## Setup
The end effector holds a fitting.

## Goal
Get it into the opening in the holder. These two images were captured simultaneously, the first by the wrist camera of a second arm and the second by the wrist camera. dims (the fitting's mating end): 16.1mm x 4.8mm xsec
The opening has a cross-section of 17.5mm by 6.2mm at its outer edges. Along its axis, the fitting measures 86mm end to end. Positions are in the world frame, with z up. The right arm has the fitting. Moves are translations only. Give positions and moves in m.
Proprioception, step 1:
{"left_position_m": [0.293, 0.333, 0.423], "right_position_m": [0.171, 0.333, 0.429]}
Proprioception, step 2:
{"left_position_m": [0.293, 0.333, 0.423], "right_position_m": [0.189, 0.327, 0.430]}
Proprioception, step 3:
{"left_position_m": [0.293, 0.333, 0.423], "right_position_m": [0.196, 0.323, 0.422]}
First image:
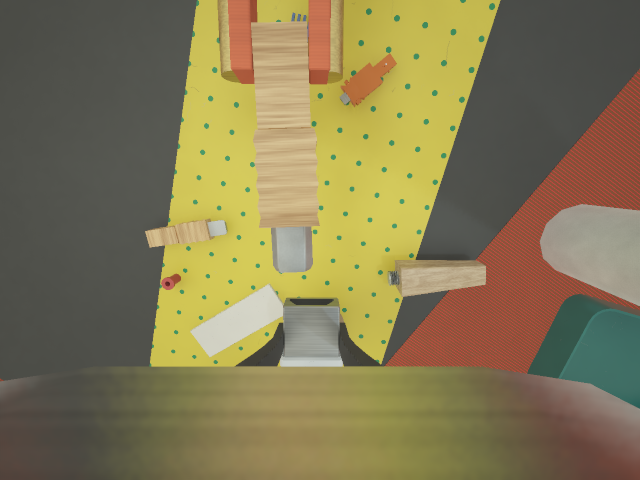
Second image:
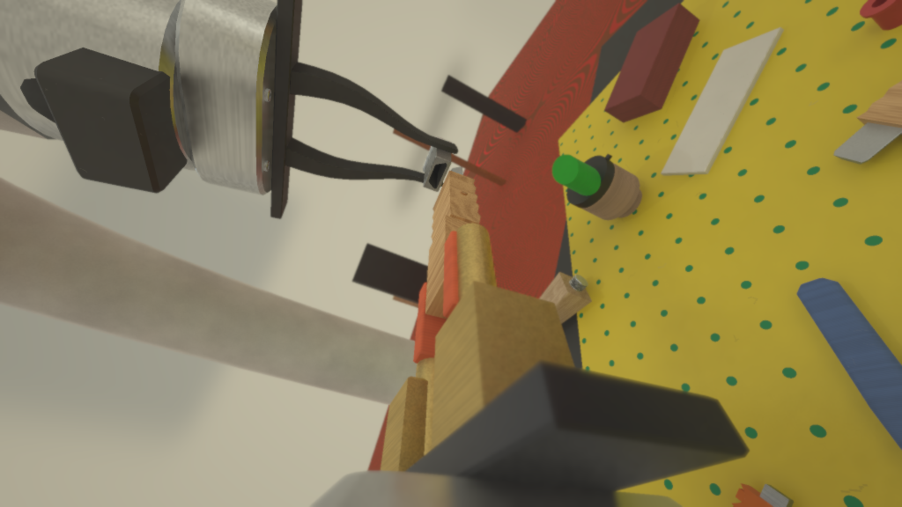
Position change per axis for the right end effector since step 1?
[0.025, -0.010, -0.007]
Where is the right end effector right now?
[0.196, 0.323, 0.422]
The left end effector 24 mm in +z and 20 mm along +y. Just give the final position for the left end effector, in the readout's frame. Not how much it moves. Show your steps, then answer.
Now at [0.293, 0.333, 0.423]
Move by [0.000, 0.020, 0.024]
x: 0.293 + 0.000 = 0.293
y: 0.333 + 0.020 = 0.353
z: 0.423 + 0.024 = 0.447
Final answer: [0.293, 0.353, 0.447]
